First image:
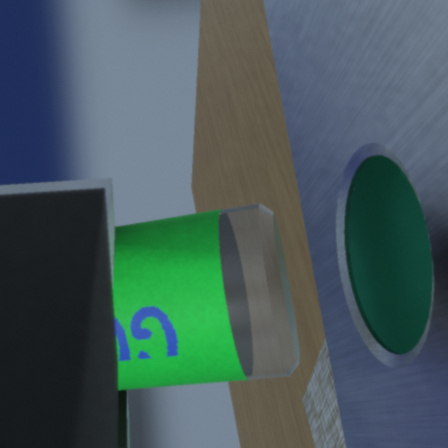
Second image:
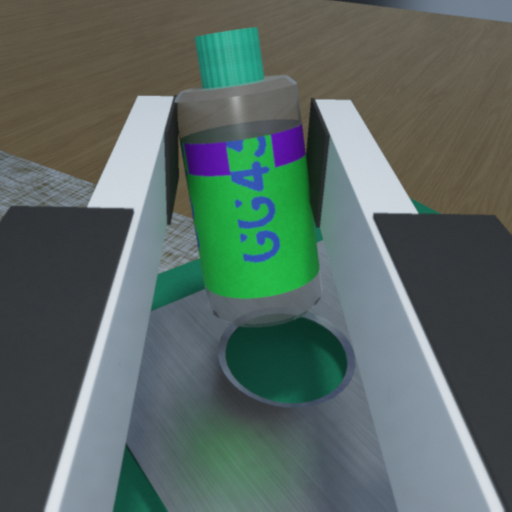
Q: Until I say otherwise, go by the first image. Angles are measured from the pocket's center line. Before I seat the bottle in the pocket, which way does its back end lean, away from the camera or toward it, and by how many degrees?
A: Away from the camera, by 17.4 degrees.
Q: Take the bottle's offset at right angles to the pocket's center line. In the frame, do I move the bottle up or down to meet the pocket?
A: up
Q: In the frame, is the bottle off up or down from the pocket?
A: down
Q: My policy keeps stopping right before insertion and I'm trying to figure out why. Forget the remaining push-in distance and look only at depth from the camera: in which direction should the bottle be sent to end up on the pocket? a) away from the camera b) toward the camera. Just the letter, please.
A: b
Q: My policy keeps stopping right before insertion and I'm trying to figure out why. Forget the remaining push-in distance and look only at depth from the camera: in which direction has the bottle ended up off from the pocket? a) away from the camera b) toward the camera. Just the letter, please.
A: a
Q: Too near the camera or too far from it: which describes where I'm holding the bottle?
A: Too far from it.
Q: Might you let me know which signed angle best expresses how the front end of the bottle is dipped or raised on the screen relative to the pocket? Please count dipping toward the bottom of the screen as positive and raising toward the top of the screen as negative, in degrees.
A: -3.6°
